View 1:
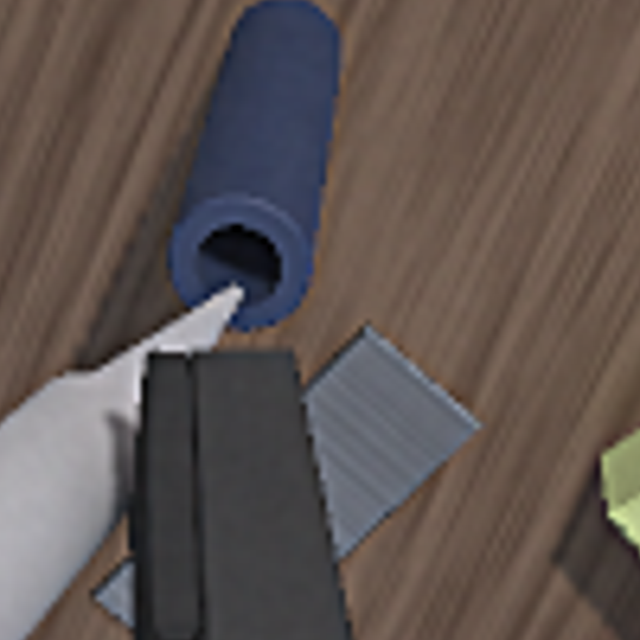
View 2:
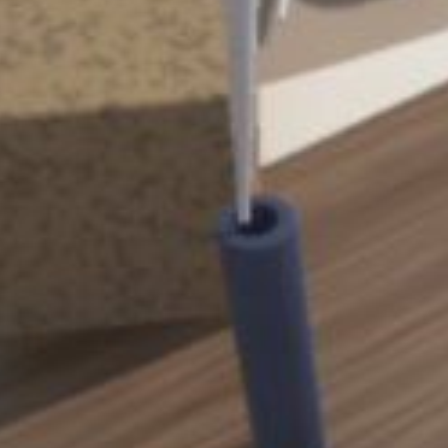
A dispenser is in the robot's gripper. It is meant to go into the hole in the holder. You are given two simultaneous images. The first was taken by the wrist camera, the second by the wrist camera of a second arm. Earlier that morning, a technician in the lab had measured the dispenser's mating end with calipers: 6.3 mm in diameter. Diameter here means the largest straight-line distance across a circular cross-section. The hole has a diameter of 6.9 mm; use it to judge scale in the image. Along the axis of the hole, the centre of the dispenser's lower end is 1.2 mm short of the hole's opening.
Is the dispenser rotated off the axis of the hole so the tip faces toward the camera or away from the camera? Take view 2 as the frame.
toward

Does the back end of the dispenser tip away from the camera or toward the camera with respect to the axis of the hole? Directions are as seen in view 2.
away

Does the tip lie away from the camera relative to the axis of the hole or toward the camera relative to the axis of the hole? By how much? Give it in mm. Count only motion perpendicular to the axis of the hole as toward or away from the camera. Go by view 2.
toward, 1.1 mm

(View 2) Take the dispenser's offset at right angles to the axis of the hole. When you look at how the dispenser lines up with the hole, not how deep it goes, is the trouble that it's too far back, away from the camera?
No

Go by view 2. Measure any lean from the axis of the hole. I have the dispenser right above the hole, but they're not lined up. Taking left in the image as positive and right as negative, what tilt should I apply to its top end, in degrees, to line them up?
6.9°

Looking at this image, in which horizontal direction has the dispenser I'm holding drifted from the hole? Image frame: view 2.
To the left.

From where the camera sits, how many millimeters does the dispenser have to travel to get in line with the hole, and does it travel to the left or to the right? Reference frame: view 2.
1.5 mm, to the right
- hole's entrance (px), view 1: [238, 266]
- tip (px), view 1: [234, 294]
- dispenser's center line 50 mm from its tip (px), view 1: [80, 451]
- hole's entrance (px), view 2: [254, 220]
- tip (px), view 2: [243, 220]
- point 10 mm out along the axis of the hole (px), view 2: [246, 165]
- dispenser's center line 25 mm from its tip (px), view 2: [240, 51]
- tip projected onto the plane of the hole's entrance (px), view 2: [244, 227]
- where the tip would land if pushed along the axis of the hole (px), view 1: [235, 287]
